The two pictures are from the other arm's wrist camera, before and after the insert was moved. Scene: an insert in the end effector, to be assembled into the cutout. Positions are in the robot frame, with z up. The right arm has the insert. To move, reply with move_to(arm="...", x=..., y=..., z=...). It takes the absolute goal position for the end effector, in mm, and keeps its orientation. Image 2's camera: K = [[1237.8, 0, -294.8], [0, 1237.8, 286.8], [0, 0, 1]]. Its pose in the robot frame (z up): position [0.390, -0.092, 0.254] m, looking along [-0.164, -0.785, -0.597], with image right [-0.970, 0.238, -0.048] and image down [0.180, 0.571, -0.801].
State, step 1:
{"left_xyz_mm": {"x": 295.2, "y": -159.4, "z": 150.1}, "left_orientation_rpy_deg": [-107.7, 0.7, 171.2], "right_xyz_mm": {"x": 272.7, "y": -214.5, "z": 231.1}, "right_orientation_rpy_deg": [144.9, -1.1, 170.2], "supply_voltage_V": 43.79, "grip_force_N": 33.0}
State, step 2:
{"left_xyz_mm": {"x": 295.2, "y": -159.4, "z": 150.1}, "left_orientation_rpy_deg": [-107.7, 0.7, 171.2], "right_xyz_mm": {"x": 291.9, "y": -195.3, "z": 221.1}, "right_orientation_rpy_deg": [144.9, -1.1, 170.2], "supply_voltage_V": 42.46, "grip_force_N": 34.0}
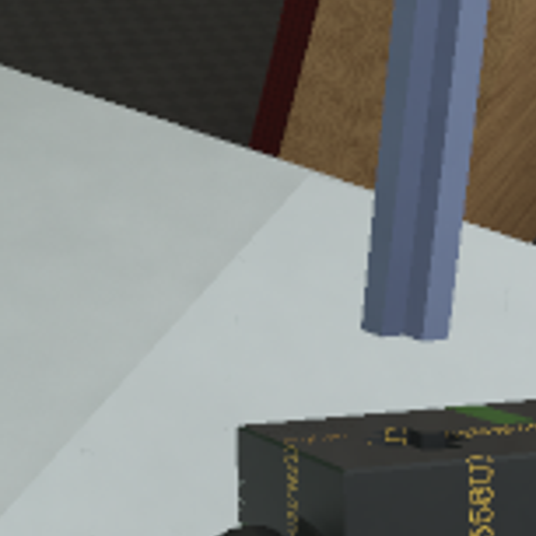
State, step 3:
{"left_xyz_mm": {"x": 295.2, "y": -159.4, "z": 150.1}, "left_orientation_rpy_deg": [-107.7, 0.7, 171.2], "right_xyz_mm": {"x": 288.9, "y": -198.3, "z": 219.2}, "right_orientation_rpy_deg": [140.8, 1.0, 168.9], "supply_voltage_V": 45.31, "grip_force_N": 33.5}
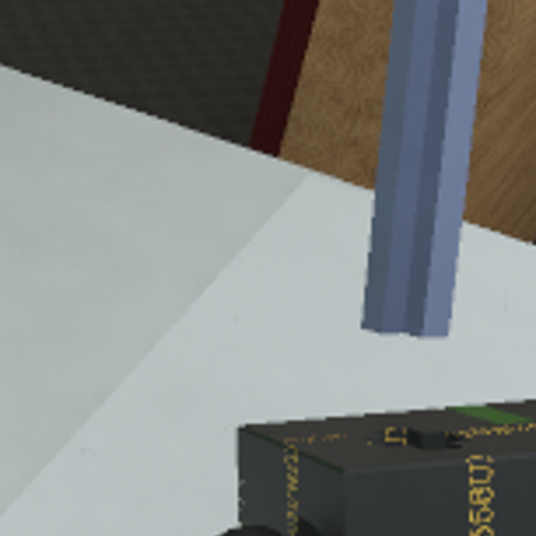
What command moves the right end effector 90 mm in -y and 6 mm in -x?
move_to(arm="right", x=282.9, y=-288.3, z=219.2)
